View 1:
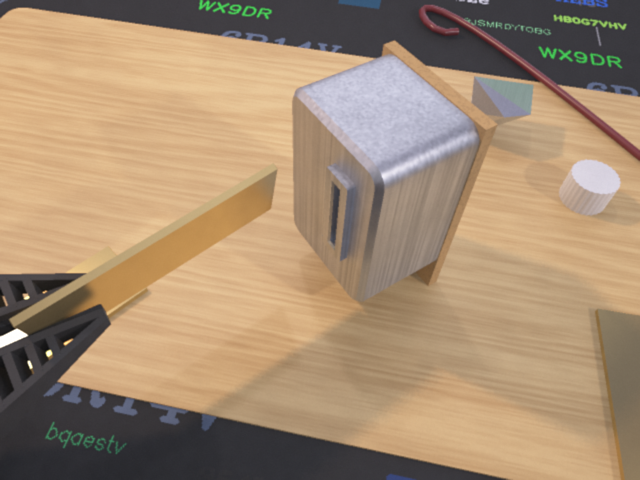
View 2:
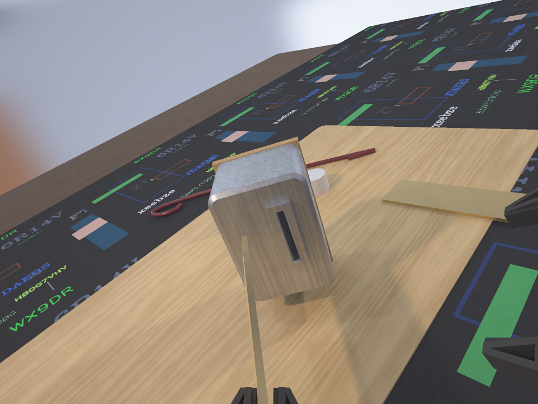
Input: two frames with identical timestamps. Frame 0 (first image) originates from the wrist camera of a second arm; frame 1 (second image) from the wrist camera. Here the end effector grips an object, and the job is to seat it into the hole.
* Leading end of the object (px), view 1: (272, 187)
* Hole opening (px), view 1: (333, 217)
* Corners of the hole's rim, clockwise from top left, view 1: (332, 183), (338, 190), (333, 248), (328, 241)
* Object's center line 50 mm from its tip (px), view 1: (139, 268)
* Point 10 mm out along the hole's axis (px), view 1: (307, 230)
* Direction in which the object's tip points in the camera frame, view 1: [0.78, -0.53, 0.35]
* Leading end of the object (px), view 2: (245, 261)
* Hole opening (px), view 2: (289, 237)
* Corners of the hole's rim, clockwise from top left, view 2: (276, 213), (283, 211), (300, 260), (294, 261)
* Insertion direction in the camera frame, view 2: [-0.01, -0.49, 0.87]
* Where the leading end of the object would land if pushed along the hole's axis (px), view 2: (246, 247)
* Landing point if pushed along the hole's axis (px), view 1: (299, 175)
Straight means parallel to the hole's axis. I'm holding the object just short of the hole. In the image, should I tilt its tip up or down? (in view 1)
Down
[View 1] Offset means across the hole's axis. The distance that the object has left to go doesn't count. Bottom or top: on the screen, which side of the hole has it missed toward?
top
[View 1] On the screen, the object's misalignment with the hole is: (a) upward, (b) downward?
(a) upward
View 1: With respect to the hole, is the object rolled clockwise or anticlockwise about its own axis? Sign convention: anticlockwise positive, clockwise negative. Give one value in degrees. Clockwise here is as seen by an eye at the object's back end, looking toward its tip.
-16
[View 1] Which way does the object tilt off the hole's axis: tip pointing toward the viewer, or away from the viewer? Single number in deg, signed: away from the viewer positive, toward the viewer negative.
1
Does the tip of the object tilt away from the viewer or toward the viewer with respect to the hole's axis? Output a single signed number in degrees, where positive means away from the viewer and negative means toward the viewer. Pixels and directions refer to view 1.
1
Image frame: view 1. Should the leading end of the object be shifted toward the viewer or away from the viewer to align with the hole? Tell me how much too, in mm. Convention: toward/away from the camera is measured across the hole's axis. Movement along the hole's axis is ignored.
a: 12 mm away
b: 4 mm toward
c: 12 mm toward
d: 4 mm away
c
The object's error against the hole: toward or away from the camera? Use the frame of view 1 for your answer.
Away
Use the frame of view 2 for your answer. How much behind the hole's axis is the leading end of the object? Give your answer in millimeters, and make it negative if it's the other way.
6
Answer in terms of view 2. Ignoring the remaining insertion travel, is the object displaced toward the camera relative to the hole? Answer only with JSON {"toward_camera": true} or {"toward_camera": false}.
{"toward_camera": false}
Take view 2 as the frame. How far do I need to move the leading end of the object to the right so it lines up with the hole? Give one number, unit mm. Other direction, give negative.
20
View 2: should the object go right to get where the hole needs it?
yes
